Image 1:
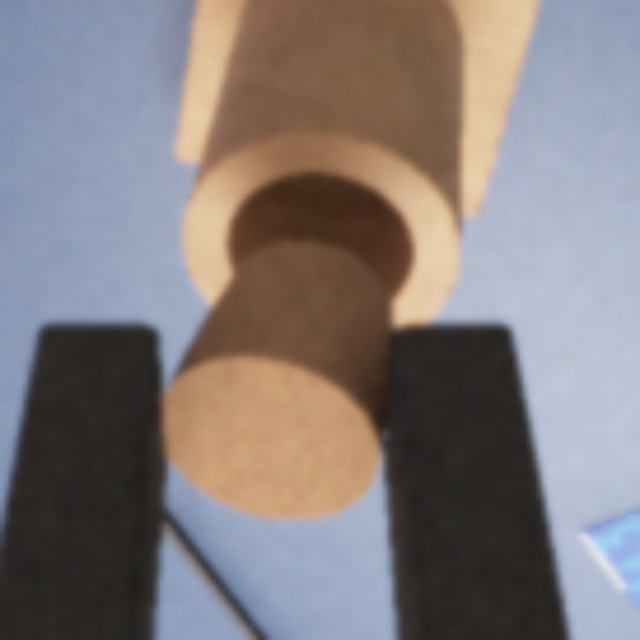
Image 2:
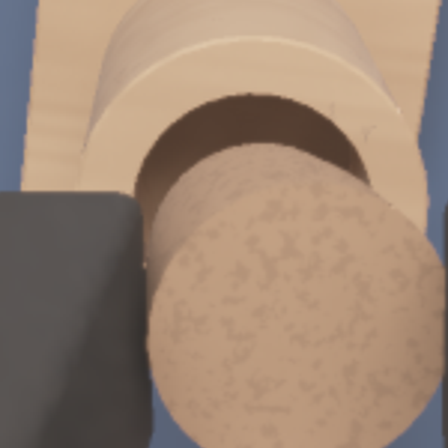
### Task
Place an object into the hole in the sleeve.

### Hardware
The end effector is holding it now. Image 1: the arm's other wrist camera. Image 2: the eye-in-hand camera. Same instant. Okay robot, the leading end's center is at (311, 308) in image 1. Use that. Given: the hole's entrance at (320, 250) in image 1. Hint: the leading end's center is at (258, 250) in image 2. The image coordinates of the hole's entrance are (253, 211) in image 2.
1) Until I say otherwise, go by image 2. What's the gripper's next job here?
Swing the object's rear end 7° left, pivoting on its leading end. Then push it straight in.
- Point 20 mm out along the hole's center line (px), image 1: (304, 353)
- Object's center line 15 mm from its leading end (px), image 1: (283, 392)
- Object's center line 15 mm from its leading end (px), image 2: (286, 300)
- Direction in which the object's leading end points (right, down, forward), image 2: [-0.23, -0.29, 0.93]
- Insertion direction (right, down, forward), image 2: [-0.12, -0.31, 0.94]
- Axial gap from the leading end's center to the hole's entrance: 11.8 mm
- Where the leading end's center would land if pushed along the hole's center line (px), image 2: (253, 213)
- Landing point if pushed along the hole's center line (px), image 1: (320, 249)
